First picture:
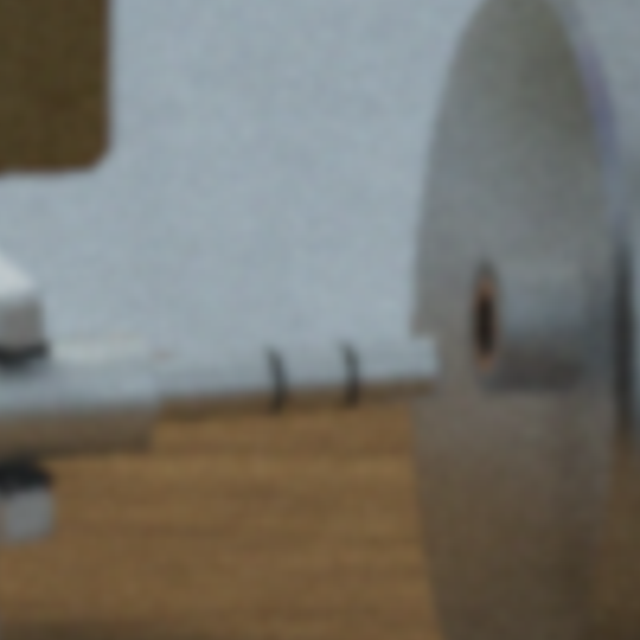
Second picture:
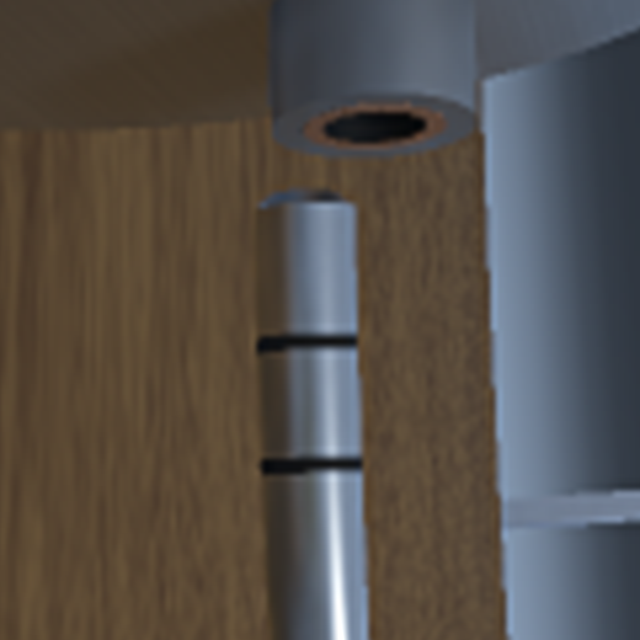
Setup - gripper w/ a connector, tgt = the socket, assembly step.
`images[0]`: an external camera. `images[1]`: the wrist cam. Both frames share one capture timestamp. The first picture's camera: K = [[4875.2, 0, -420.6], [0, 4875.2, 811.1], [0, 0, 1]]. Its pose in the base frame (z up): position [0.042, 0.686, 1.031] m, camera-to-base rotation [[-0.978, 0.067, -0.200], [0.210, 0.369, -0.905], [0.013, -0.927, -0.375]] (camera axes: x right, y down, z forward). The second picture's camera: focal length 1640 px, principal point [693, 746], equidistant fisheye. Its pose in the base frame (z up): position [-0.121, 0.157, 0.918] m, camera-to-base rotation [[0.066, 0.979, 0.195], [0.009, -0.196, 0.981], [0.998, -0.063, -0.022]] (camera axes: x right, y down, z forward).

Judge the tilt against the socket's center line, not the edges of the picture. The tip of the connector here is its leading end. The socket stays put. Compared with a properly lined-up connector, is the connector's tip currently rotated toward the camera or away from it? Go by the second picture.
The tip is rotated 6° toward the camera.

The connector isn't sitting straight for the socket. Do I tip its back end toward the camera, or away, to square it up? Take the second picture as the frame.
Toward

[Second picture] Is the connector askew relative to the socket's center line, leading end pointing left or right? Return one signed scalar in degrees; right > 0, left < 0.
1
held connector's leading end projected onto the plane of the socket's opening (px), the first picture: [479, 368]
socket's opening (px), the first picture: [485, 326]
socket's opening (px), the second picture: [374, 127]
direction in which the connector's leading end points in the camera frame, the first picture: [0.98, -0.09, 0.16]
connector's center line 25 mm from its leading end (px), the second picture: [316, 593]
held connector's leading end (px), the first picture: [436, 368]
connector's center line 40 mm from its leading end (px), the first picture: [39, 400]
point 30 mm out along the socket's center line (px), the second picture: [397, 600]
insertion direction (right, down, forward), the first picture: [1.00, -0.02, 0.08]
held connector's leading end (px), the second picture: [303, 195]
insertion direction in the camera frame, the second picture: [-0.06, -1.00, -0.07]
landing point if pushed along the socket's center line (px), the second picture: [302, 131]
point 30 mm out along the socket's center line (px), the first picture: [180, 329]

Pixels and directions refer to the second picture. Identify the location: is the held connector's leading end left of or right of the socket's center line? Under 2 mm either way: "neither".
left

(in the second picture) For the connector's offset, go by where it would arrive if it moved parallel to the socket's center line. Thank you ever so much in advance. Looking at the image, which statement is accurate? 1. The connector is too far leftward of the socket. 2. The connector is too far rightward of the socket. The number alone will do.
1
